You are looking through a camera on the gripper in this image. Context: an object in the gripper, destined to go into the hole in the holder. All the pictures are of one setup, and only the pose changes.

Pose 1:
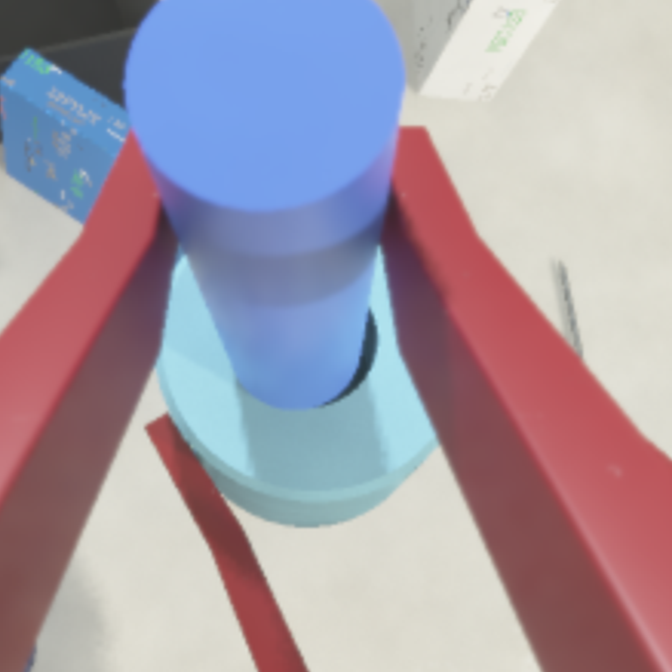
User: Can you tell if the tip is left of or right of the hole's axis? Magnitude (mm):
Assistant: Left, 2 mm

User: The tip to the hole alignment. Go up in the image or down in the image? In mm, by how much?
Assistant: Up, 2 mm

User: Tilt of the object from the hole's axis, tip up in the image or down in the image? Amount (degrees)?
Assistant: Up, 2°

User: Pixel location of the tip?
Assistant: (294, 345)

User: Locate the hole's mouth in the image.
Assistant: (307, 338)

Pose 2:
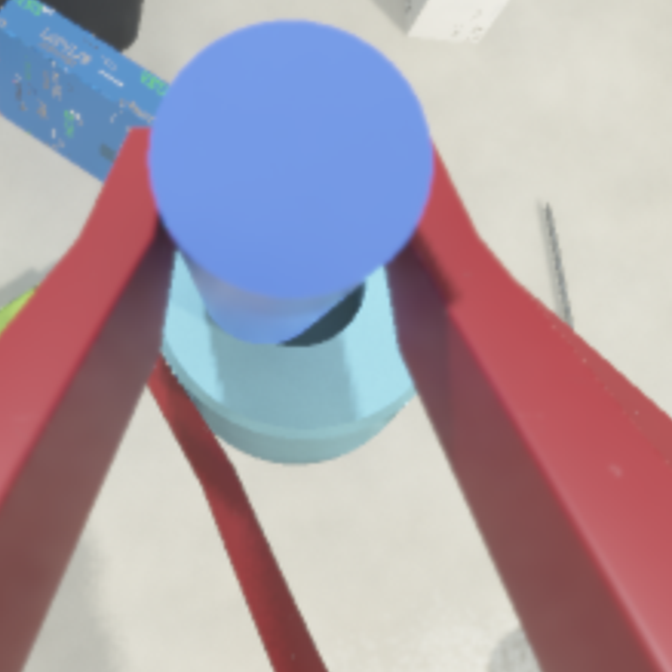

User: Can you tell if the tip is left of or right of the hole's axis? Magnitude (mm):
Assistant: Left, 6 mm

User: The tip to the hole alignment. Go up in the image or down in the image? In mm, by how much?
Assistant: Up, 1 mm

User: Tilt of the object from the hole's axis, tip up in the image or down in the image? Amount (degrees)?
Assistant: Up, 8°

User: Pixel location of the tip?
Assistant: (264, 279)

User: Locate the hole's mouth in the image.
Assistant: (297, 278)

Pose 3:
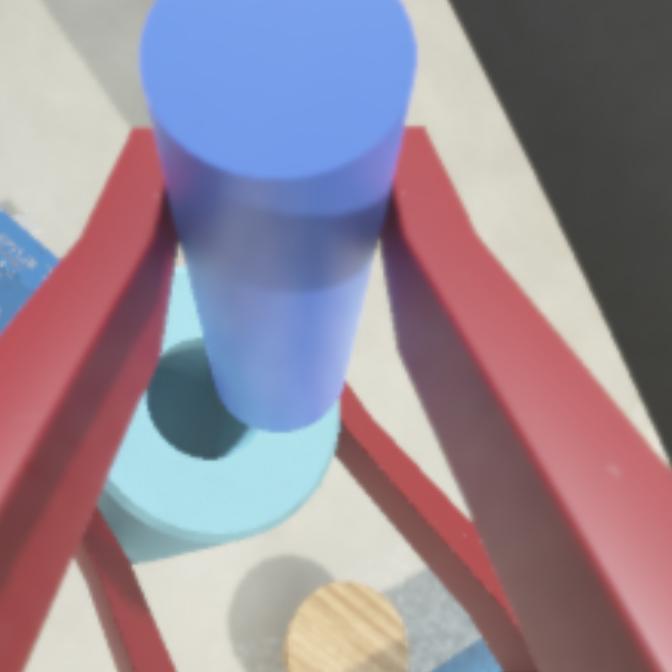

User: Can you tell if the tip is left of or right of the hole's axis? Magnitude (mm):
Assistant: Right, 2 mm

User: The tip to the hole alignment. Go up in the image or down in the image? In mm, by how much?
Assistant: Up, 1 mm

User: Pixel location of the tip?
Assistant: (279, 368)

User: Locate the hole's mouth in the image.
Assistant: (206, 398)

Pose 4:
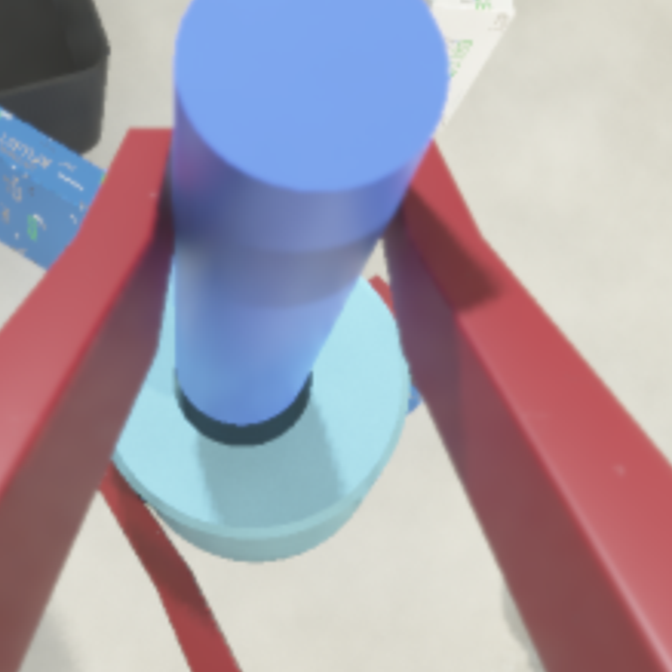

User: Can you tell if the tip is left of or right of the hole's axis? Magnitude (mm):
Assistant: 0 mm

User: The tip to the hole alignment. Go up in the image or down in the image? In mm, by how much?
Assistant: Down, 2 mm

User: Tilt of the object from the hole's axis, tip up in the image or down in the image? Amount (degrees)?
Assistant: Up, 1°

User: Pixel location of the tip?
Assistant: (241, 359)

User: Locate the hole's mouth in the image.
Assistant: (242, 378)

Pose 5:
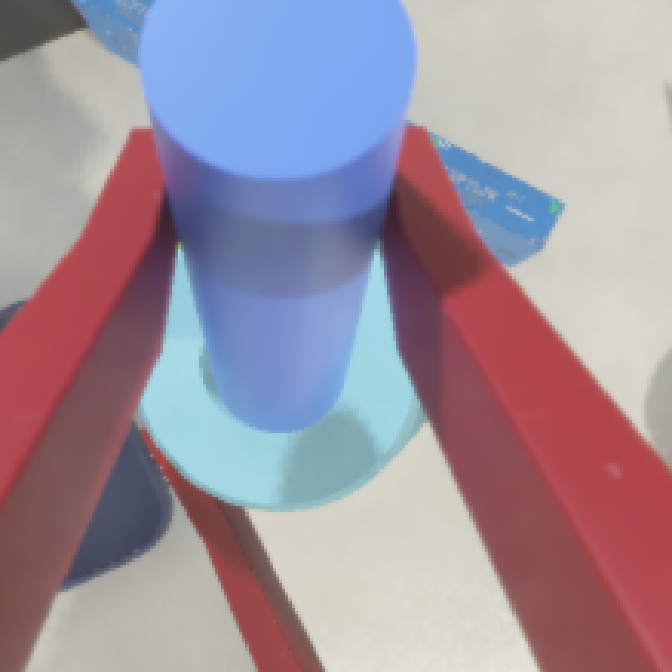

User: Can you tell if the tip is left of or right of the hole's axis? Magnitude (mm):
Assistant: Right, 7 mm

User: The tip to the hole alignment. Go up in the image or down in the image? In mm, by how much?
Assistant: 0 mm

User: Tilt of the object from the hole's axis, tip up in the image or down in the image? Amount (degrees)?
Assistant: Down, 17°

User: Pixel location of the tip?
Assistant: (279, 368)

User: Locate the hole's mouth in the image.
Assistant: (264, 363)

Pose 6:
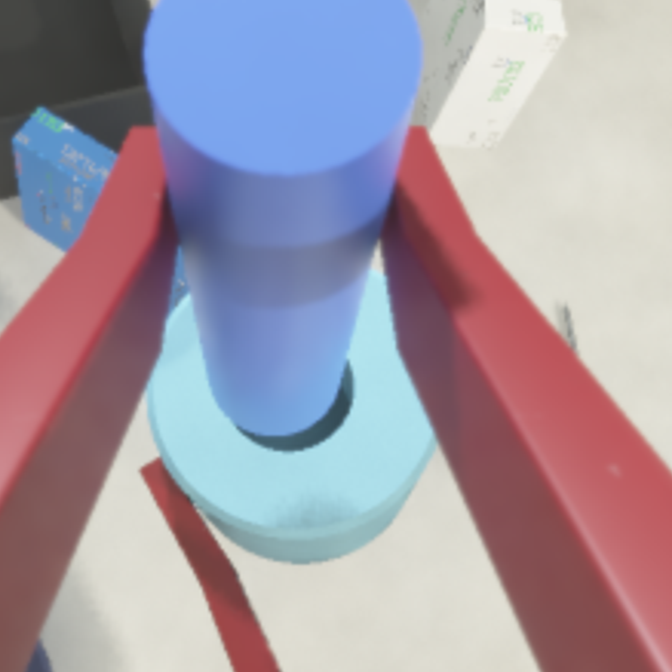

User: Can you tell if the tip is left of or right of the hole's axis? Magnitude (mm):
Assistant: Left, 2 mm

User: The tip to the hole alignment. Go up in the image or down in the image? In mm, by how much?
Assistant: Up, 1 mm

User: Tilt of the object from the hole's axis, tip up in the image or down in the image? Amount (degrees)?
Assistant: 0°

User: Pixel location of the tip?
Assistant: (274, 371)

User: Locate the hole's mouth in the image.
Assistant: (288, 387)

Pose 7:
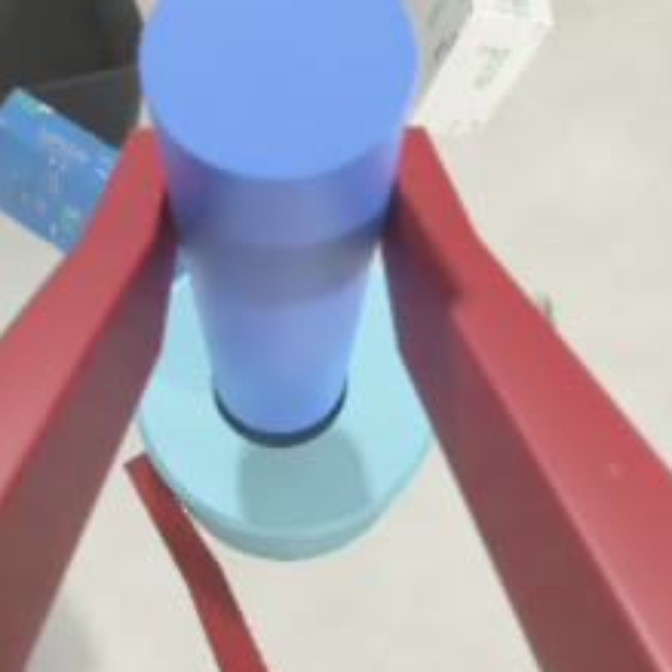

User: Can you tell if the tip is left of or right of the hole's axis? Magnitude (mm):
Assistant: 0 mm

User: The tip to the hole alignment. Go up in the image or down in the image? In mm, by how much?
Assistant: 0 mm

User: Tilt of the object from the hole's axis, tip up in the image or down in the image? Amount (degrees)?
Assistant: 0°

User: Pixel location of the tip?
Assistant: (279, 368)

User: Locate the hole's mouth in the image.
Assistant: (279, 380)

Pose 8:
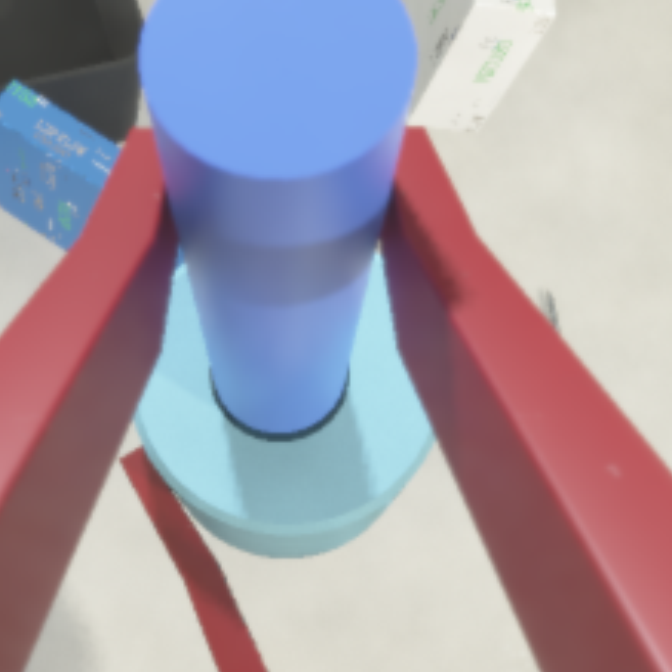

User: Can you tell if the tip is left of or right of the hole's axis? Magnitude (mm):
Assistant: 0 mm

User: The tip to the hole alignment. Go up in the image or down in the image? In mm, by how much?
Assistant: 0 mm

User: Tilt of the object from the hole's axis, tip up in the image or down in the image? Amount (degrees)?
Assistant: 0°

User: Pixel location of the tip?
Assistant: (279, 368)

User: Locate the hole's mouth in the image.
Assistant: (279, 373)
